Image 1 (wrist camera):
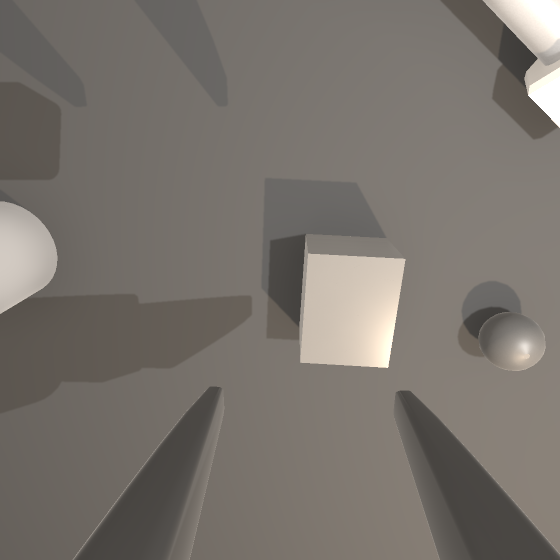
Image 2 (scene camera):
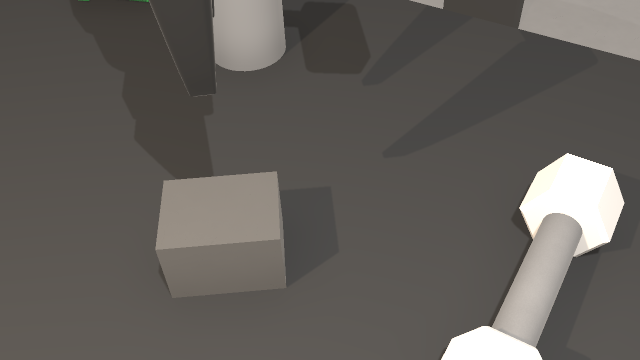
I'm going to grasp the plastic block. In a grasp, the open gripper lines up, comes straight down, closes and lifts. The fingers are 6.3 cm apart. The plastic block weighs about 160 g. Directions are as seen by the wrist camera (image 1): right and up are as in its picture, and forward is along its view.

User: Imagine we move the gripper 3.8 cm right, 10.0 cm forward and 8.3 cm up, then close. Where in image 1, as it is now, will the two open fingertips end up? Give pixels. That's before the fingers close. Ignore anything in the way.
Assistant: (306, 217) and (408, 218)

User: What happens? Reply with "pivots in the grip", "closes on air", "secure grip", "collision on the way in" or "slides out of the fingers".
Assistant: closes on air

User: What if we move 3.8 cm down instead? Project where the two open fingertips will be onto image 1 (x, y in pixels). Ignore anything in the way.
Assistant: (223, 501) and (394, 506)

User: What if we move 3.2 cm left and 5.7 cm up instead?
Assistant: (139, 245) and (308, 247)

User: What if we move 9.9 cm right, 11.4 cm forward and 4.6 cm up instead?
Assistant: (399, 276) and (496, 278)

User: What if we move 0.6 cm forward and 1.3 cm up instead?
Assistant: (225, 359) and (389, 362)

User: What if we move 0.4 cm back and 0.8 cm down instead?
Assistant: (222, 424) and (397, 428)

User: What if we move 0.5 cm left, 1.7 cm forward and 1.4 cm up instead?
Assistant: (216, 353) and (369, 356)

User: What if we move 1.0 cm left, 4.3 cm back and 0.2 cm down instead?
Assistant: (163, 456) and (404, 462)

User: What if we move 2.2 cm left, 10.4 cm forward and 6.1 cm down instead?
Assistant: (213, 445) and (312, 447)
